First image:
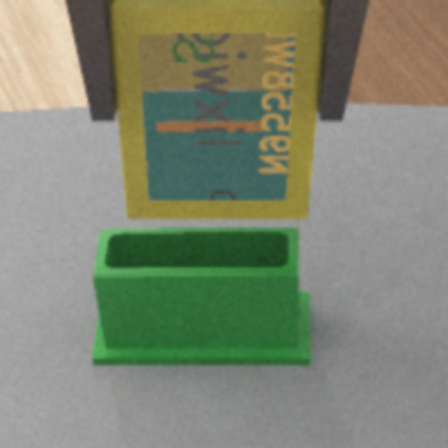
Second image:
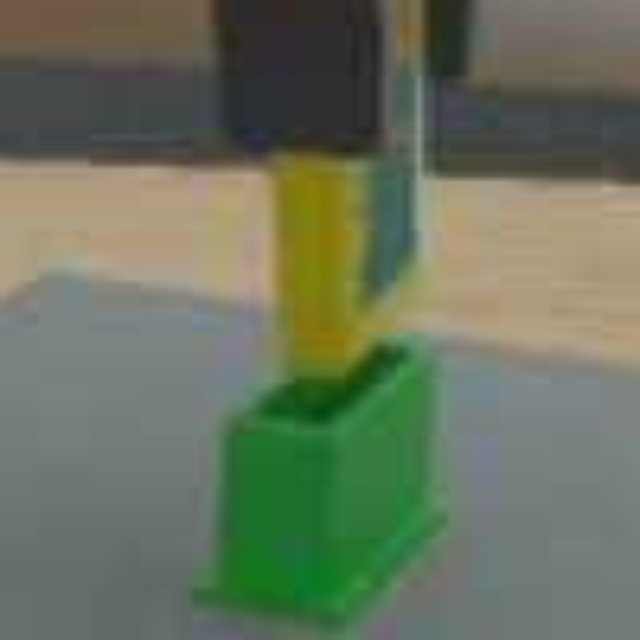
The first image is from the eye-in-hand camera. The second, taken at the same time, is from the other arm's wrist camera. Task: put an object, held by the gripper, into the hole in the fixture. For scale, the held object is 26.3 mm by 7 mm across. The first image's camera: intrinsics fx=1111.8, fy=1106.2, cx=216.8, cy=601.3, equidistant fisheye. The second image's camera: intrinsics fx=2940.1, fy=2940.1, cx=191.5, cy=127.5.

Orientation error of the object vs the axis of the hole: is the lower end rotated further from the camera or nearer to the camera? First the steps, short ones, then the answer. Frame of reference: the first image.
Lower end at (217, 208)
30 mm back along its center line: (217, 44)
If it were straight, that would be at (206, 37)
The difference has a component of 7.4 px nearer to the camera
At about 3.9 px/mm, that's 7.4 / 3.9 = 1.9 mm
Its top leans asin(1.9 / 30) = 4° that way, so its lower end points further from the camera
Answer: further

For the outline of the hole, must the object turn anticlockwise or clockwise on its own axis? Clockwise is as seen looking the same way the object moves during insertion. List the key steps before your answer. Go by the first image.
Across its lower end, its midline runs from (135, 209) to (299, 209)
Matched to the hole, that would run from (135, 207) to (299, 211)
So it's rolled about 2° anticlockwise
Answer: clockwise

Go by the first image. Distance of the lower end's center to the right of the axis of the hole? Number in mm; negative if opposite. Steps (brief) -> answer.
Lower end at (217, 208), hole at (196, 249)
Gap along the axis ≈ 5.9 mm
Pushed straight in, it lands at (219, 238)
Its miss has a component of 23.0 px to the right
Scale that way ≈ 6.7 px/mm
Offset = 23.0 / 6.7 = 3.4 mm
Answer: 3.4

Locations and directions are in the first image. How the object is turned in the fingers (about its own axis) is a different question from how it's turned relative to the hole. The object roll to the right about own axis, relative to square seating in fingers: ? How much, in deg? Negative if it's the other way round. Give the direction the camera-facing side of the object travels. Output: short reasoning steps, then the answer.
Across its lower end, its midline runs from (135, 209) to (299, 209)
Square in the fingers, that would run from (135, 209) to (299, 209)
So it's rolled about 0°
Answer: 0

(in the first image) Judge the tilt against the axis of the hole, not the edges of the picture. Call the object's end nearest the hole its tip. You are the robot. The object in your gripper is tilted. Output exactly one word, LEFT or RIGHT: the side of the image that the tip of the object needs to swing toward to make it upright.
RIGHT

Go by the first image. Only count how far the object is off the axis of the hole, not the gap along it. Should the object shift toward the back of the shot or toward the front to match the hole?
Toward the front

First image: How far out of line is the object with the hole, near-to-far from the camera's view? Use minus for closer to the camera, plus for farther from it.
+2.2 mm
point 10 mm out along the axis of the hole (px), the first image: (192, 198)
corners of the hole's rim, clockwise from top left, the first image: (109, 233), (288, 232), (288, 267), (103, 268)
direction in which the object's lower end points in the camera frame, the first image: [0.00, 0.44, 0.90]
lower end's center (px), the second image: (353, 335)
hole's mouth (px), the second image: (335, 380)
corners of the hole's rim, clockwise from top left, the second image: (244, 414), (344, 336), (419, 349), (325, 429)
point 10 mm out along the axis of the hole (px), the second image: (341, 280)
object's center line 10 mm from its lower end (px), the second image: (351, 233)
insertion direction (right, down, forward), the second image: [-0.05, 0.97, 0.24]
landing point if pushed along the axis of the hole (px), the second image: (349, 394)

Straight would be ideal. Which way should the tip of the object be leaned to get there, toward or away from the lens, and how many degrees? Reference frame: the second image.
Toward the lens, 2°

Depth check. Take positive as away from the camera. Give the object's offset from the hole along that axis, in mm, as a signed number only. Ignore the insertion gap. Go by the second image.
-3.8
